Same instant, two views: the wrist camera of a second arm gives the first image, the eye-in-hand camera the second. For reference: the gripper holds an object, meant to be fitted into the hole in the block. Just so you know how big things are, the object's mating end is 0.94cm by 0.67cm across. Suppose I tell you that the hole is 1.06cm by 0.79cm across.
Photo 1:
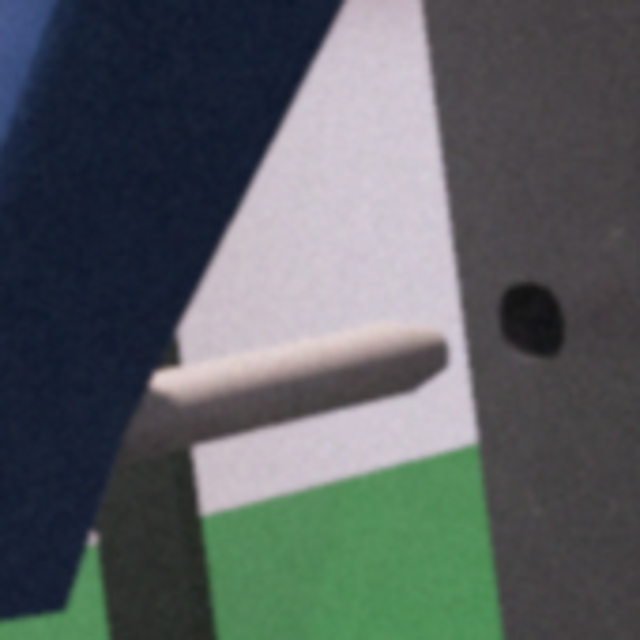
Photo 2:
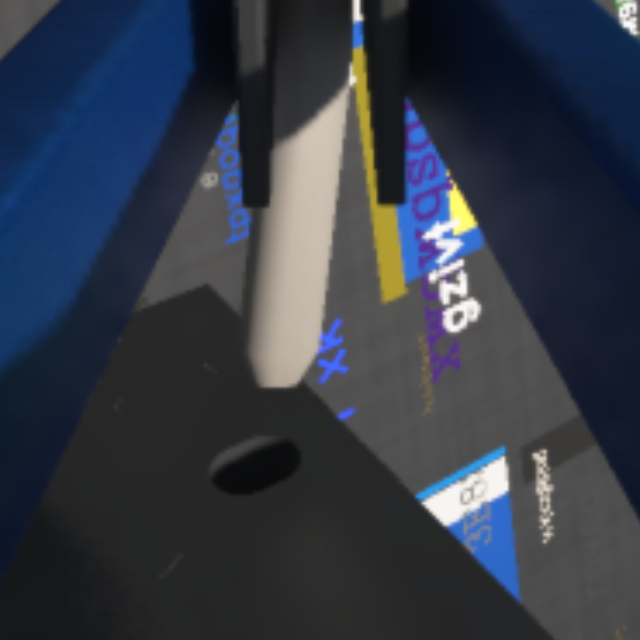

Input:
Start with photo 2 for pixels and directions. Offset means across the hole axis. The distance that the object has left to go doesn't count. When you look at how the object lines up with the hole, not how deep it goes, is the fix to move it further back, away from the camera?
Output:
No

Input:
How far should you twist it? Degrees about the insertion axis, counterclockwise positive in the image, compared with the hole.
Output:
+6.5

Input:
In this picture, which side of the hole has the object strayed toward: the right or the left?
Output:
It has strayed toward the right.

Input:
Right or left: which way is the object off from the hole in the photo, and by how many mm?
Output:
Right, 3.1 mm

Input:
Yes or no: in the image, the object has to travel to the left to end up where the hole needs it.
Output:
Yes

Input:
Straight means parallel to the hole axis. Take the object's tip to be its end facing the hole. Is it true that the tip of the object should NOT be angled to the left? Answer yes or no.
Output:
yes

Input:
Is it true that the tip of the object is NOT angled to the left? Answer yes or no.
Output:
no

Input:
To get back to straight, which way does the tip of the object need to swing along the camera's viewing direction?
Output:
Away from the camera

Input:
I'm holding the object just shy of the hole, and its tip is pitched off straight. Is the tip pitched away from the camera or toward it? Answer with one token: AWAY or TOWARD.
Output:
TOWARD
